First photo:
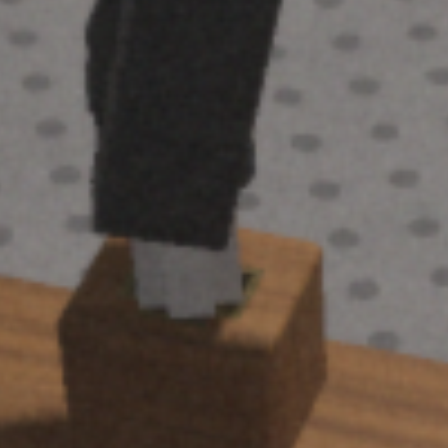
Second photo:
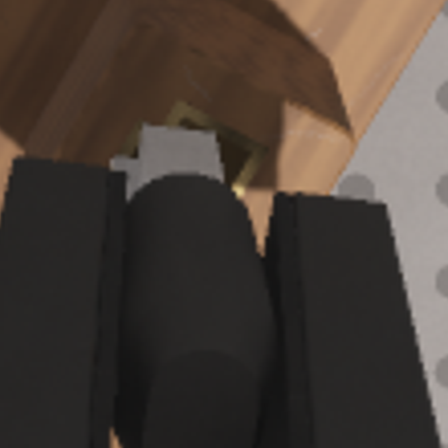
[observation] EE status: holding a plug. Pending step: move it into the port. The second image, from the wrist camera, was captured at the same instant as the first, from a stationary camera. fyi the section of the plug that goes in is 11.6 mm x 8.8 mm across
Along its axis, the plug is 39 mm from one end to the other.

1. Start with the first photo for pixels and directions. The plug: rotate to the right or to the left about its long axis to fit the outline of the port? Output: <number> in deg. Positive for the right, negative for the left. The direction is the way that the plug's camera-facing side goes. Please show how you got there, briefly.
Across its tip, its midline runs from (138, 292) to (241, 286)
Matched to the port, that would run from (141, 280) to (239, 297)
So it's rolled about 22° to the right
Final answer: -22

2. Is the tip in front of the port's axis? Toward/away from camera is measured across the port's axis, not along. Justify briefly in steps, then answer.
The first photo: tip at (190, 289), port at (191, 283)
The second photo: tip at (169, 187), port at (184, 189)
Let g be the gap along the axis, d the offset away from the first photo's camera, and s the offset to the right in the first photo
s ≈ -0.2 mm
In the first photo it looks -0.6 mm out along the axis: 0.79 g + 0.61 d = -0.6
In the second photo it looks -1.3 mm across the axis (right is positive): 0.98 d - 0.21 s = -1.3
Solving: g = 0.3 mm, d = -1.4 mm
Final answer: yes

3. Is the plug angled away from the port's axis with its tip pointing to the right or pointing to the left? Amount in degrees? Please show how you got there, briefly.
Tip at (190, 289)
10 mm back along its center line: (182, 214)
If it were straight, that would be at (184, 215)
The difference has a component of 1.2 px to the left
At about 9.17 px/mm, that's 1.2 / 9.17 = 0.1 mm
Its rear end leans asin(0.1 / 10) = 1° that way, so its tip points to the right
Final answer: 1° right

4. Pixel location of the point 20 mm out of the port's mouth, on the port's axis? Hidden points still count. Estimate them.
(179, 133)

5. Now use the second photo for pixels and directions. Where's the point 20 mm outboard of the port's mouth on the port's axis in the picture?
(192, 298)

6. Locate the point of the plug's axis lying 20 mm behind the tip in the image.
(183, 293)

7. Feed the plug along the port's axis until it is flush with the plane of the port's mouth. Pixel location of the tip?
(169, 186)

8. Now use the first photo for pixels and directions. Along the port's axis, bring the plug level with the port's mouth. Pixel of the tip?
(190, 291)
